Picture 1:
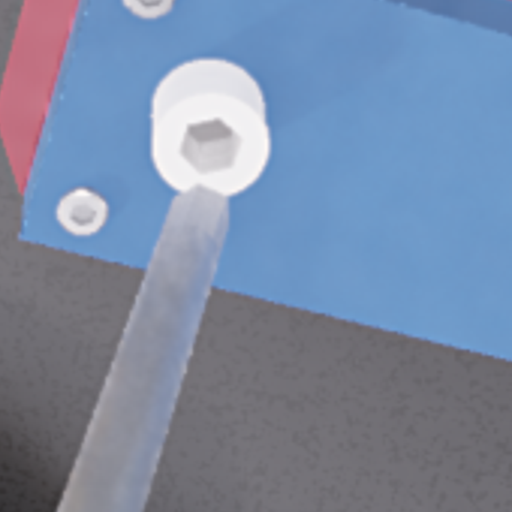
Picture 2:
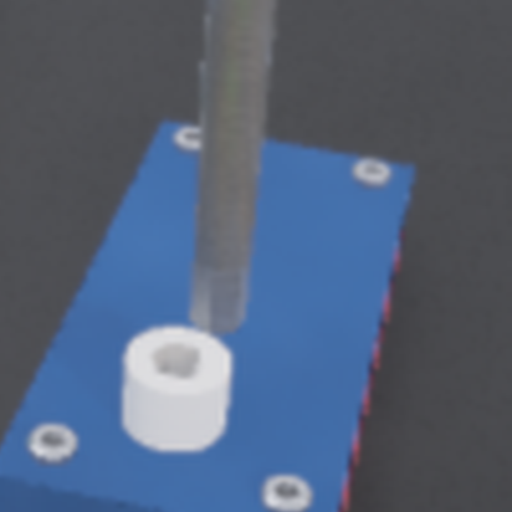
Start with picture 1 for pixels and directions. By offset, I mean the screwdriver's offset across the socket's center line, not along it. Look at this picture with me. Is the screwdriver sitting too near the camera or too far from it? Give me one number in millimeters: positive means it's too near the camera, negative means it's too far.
-3.4 mm
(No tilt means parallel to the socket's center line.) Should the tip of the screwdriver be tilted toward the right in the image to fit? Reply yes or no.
no
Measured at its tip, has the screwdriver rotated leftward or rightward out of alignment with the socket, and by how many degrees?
Rightward, 9.3°
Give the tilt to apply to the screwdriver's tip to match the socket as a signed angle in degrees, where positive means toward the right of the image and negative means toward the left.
-9.3°
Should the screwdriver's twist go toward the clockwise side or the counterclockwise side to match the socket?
clockwise
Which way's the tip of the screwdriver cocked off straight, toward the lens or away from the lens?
Away
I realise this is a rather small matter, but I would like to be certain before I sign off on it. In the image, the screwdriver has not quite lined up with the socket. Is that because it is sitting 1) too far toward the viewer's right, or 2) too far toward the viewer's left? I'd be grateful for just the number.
2
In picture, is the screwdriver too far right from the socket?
No
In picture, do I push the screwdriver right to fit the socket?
Yes
